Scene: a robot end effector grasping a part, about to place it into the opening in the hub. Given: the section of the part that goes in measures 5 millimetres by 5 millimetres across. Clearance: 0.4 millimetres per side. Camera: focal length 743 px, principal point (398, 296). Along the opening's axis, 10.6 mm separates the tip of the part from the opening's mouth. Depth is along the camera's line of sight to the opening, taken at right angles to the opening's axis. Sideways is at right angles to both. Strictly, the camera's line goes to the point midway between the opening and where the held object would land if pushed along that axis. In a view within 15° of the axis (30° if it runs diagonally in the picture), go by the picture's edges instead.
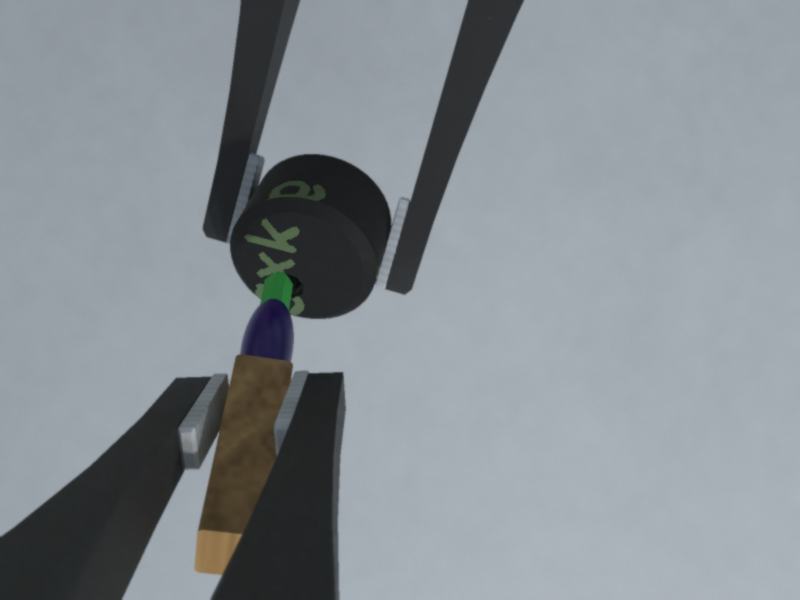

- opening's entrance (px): (288, 286)
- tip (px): (279, 277)
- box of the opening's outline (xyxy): [274, 274, 303, 297]
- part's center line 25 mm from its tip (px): (261, 380)
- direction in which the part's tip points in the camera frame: [-0.01, -0.66, 0.75]
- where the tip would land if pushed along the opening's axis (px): (295, 244)
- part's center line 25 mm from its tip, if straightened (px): (233, 374)

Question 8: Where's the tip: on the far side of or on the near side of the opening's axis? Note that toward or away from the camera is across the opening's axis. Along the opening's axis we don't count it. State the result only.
near side

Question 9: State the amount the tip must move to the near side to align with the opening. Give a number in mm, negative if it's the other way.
-10.8

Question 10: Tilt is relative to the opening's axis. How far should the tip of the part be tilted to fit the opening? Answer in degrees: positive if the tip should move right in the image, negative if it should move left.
+9.9°

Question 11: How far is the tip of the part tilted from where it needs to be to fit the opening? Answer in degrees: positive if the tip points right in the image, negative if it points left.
-9.9°
